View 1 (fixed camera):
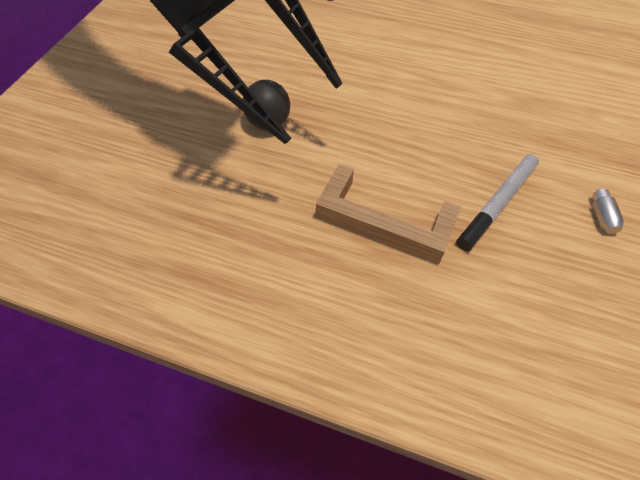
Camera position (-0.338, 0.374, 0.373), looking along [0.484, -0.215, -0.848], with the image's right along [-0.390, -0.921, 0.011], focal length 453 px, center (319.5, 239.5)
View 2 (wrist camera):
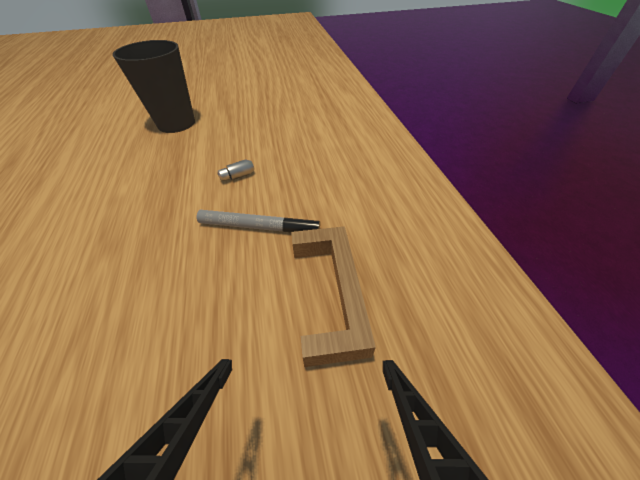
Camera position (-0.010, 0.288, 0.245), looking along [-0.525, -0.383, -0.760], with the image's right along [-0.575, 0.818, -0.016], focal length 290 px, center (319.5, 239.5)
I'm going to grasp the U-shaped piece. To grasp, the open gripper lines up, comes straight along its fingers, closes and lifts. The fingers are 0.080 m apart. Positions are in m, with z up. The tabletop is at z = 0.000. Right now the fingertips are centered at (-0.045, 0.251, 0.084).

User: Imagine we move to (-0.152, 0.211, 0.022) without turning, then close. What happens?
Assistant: It's held firmly, and lifts cleanly.
